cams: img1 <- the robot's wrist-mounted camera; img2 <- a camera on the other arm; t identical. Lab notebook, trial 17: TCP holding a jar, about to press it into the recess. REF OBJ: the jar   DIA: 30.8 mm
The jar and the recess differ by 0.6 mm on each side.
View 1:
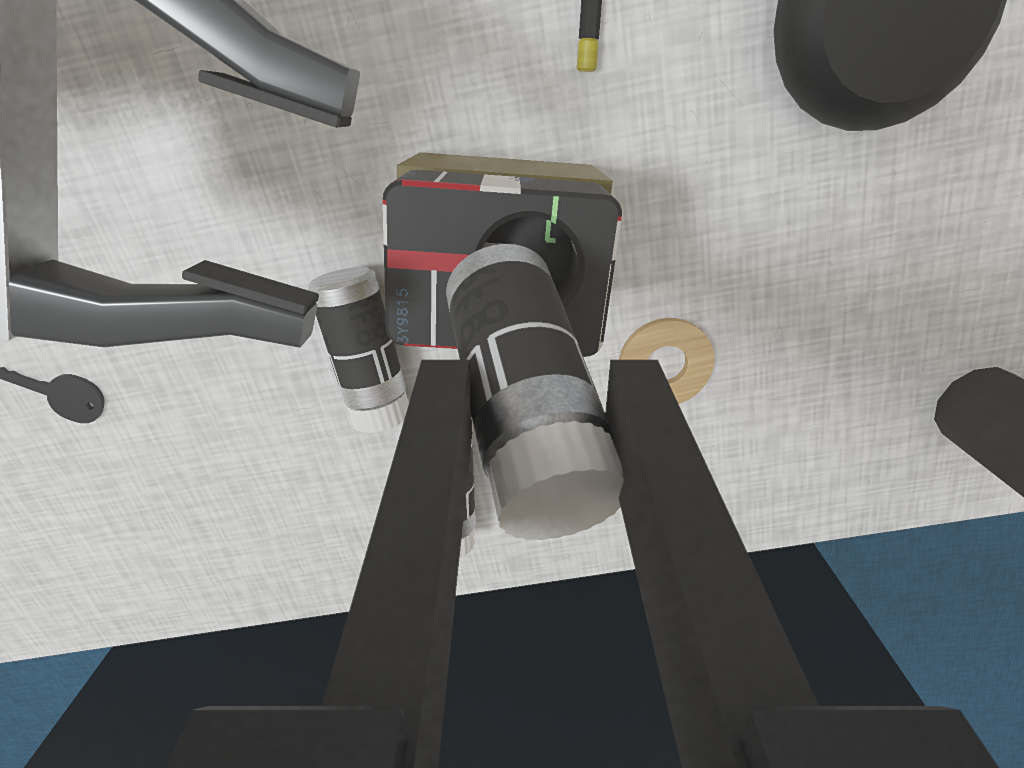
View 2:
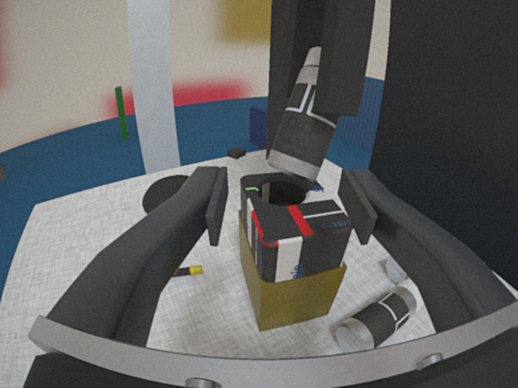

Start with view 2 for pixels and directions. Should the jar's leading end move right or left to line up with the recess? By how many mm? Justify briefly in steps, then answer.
Leading end at (290,173), recess at (282,190)
Gap along the axis ≈ 17.2 mm
Pushed straight in, it lands at (288,198)
Its miss has a component of 6.5 px right
Scale that way ≈ 1.57 px/mm
Offset = 6.5 / 1.57 = 4.1 mm
Answer: 4.1 mm left

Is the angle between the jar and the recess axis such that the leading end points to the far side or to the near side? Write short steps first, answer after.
If it were straight, the jar would be seen about 63° from end-on
It's seen about 86° from end-on
Its back end leans 86 - 63 = 23° to the far side, so its leading end points to the near side
Answer: Near side

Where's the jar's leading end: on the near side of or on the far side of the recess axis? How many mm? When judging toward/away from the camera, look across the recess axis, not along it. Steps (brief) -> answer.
View 2: leading end at (290,173), recess at (282,190)
View 1: leading end at (497,283), recess at (528,268)
Let g be the gap along the axis, d the offset away from view 2's camera, and s the offset to the right in view 2
s ≈ 4.1 mm
In view 2 it looks 10.3 mm out along the axis: 0.86 g + 0.51 d - 0.01 s = 10.3
In view 1 it looks -9.6 mm across the axis (right is positive): 0.85 d - 0.53 s = -9.6
Solving: g = 17.2 mm, d = -8.7 mm
Answer: 8.7 mm to the near side

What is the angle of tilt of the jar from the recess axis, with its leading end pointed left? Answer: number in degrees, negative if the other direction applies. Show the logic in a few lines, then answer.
Leading end at (290,173)
30 mm back along its center line: (308,125)
If it were straight, that would be at (294,123)
The difference has a component of 15.0 px right
At about 1.79 px/mm, that's 15.0 / 1.79 = 8.4 mm
Its back end leans asin(8.4 / 30) = 16° that way, so its leading end points left
Answer: 16
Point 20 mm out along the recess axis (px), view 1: (530,286)
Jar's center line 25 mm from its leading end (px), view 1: (515,343)
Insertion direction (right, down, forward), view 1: [0.00, -0.43, 0.90]
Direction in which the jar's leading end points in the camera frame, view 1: [-0.21, -0.75, 0.63]
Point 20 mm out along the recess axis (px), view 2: (284,162)
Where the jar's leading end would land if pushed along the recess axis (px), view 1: (498,268)

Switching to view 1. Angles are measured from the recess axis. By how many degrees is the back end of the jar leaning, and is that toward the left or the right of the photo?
12°, toward the right.

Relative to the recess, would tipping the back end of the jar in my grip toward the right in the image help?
No

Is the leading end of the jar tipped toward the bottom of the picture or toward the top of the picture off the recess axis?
Up

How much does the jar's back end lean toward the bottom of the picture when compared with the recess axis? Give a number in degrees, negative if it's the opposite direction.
24
